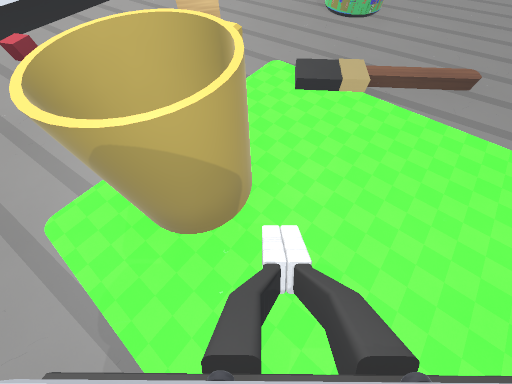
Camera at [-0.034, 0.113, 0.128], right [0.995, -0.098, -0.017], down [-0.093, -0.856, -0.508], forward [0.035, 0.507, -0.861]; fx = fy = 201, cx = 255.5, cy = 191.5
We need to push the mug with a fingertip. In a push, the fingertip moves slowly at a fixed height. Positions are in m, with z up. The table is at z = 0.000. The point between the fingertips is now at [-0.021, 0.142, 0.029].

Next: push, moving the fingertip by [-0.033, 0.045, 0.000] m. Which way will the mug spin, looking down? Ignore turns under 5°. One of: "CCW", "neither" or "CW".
neither
